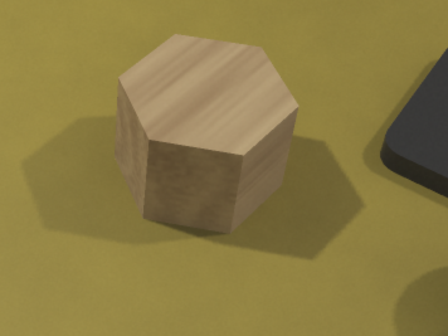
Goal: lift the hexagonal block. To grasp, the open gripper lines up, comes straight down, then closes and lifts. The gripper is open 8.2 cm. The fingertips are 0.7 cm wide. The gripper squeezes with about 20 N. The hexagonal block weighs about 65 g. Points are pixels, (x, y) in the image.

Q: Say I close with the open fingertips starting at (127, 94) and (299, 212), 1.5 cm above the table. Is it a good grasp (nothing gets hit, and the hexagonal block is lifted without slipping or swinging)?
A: Yes
